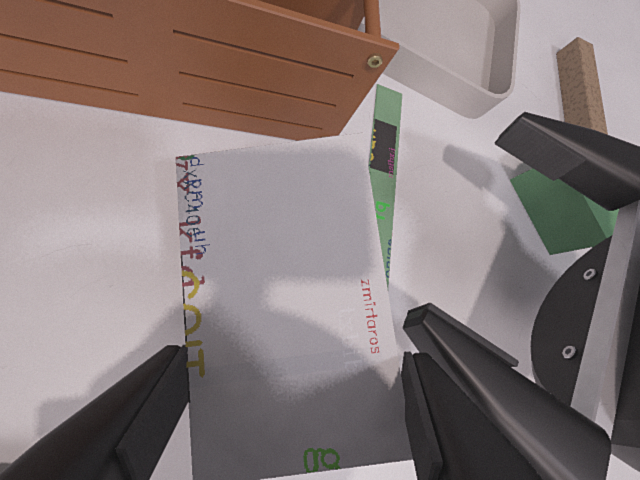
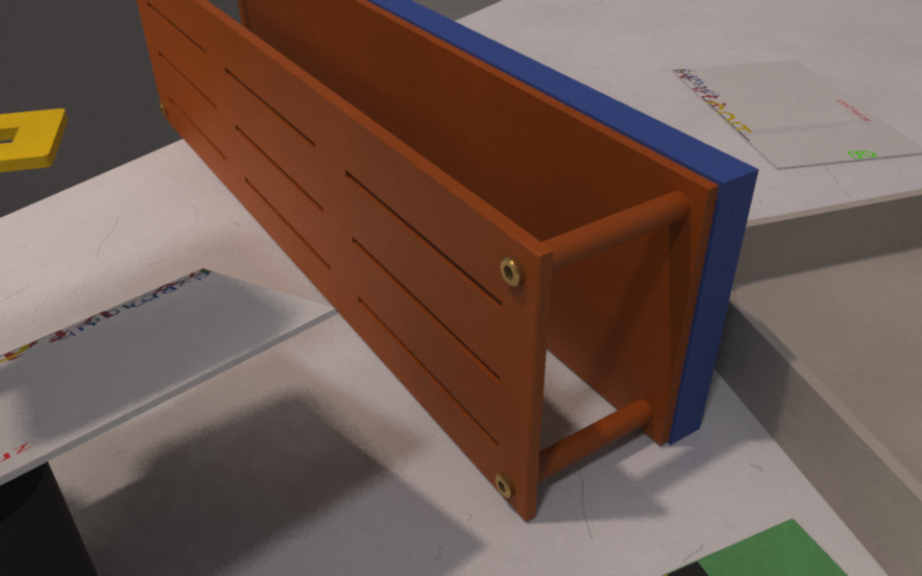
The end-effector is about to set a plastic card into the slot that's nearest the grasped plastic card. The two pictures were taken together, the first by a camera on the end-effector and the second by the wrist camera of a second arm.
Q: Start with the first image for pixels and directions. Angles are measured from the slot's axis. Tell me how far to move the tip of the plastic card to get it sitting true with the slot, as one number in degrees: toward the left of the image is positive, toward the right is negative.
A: -7°
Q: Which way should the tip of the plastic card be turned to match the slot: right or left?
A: Right
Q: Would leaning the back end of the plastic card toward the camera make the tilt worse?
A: No
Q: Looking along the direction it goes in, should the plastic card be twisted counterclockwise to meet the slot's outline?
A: No.
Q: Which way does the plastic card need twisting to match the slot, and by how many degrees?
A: Clockwise, 21°
